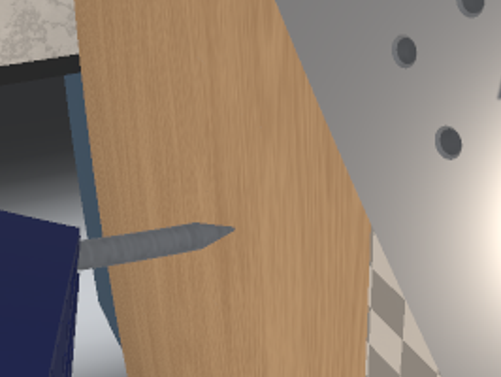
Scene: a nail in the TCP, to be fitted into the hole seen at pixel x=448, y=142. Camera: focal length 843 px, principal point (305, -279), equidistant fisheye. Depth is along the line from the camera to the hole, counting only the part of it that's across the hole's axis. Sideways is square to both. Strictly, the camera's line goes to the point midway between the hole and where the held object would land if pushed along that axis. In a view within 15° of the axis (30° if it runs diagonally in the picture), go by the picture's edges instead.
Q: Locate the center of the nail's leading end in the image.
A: (233, 228)
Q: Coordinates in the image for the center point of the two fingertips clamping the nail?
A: (33, 249)
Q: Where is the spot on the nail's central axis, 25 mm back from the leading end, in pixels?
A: (86, 254)
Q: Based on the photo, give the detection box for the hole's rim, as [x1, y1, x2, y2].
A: [437, 129, 459, 156]
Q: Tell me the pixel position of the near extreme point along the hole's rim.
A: (458, 139)
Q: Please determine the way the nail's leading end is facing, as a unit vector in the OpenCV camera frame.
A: [0.78, 0.16, 0.61]
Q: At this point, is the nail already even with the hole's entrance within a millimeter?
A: no
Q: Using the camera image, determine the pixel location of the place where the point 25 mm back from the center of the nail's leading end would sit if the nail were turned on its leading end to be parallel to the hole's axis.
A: (87, 261)
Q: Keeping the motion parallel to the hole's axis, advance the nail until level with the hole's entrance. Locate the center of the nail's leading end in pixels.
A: (420, 172)
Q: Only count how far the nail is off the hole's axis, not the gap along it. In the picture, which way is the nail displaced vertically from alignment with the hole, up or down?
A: Down
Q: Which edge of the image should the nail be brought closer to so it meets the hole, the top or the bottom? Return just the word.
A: top
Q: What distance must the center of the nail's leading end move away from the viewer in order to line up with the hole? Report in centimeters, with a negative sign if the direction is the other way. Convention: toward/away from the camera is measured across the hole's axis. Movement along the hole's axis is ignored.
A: -0.92
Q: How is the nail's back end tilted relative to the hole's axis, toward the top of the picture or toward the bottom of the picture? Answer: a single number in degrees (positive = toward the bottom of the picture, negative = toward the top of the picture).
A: -2.3
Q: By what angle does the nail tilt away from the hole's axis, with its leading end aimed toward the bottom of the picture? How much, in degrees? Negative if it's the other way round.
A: 2.3
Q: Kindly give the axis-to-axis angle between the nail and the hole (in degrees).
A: 2.4°
